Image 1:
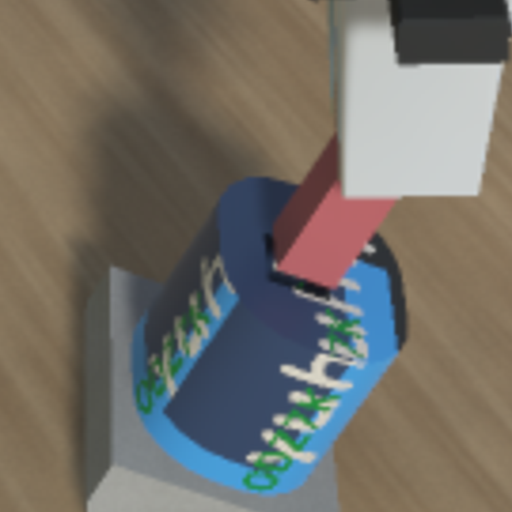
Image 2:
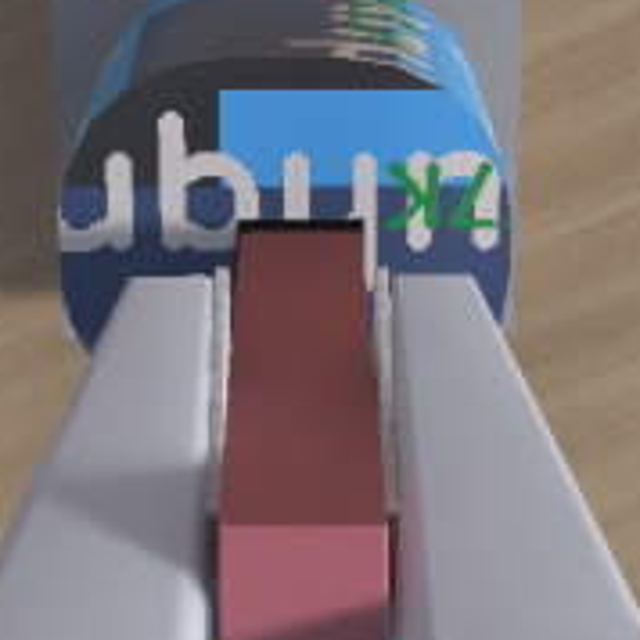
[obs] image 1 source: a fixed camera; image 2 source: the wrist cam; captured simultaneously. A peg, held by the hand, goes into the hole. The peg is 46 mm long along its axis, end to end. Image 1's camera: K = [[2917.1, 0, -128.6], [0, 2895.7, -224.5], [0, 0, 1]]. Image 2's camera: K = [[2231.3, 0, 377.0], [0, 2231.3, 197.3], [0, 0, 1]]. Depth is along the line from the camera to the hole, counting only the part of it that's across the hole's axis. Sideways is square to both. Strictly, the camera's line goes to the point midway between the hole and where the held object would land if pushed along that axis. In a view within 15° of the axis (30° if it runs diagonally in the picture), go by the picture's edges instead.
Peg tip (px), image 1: (302, 257)
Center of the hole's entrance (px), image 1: (296, 266)
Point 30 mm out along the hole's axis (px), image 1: (408, 103)
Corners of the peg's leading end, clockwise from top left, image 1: (272, 226), (329, 246), (333, 290), (275, 269)
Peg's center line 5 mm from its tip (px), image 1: (320, 231)
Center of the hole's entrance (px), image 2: (300, 280)
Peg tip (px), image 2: (301, 288)
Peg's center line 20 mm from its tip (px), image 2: (302, 400)
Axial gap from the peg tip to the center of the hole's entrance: 2 mm
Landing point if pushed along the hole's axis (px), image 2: (301, 280)
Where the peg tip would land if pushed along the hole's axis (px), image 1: (296, 267)
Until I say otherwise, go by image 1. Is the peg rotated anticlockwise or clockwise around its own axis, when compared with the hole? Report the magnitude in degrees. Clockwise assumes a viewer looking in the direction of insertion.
0 deg
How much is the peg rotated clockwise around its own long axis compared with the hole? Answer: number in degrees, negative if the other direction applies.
0
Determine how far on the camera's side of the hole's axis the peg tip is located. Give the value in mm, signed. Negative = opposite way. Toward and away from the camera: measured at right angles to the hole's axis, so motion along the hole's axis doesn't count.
0
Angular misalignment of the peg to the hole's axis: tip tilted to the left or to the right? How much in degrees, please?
0 deg
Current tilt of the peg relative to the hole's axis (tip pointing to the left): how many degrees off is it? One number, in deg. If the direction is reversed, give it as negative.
0
